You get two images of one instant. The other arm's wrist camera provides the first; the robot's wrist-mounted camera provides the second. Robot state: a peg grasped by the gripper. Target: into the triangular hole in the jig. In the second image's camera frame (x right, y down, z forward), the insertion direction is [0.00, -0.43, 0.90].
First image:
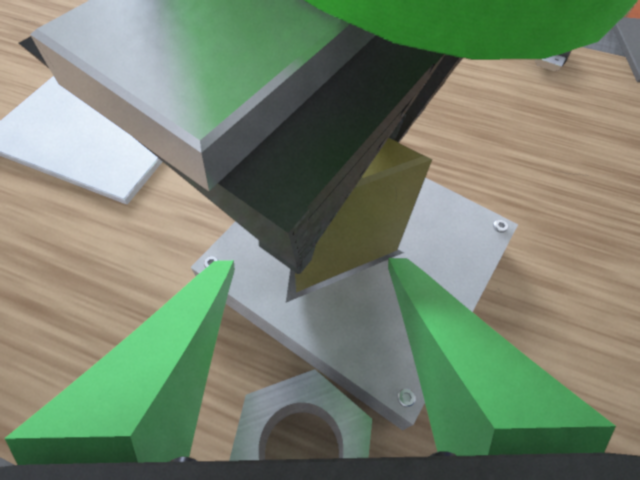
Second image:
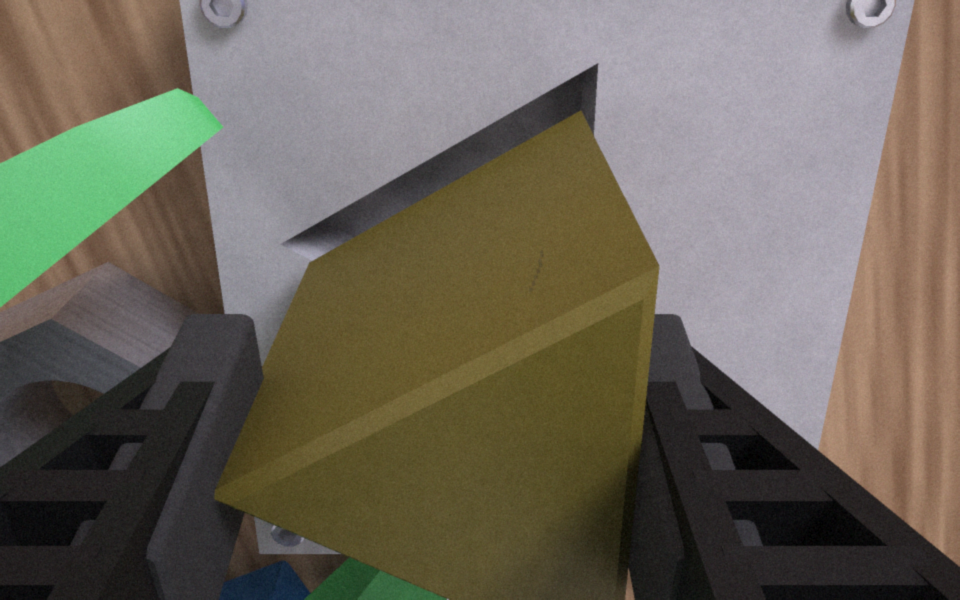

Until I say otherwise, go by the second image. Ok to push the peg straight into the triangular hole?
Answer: Yes. It's lined up and straight, so guide it straight in.
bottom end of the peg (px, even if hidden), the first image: (333, 246)
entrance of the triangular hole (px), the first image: (330, 246)
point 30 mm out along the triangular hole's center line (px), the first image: (334, 199)
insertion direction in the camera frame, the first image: [-0.02, 0.51, 0.86]
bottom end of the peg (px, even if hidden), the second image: (484, 258)
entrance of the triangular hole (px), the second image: (484, 244)
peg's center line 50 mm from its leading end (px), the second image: (492, 492)
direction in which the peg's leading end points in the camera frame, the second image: [0.00, -0.43, 0.90]
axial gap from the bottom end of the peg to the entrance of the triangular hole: 2 mm
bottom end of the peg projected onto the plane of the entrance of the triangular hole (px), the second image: (484, 254)
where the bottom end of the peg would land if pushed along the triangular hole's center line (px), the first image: (333, 248)
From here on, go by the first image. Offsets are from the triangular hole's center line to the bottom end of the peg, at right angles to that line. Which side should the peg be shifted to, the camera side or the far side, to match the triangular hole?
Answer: The far side, 1 mm.
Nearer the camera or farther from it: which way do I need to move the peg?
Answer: Farther from it.
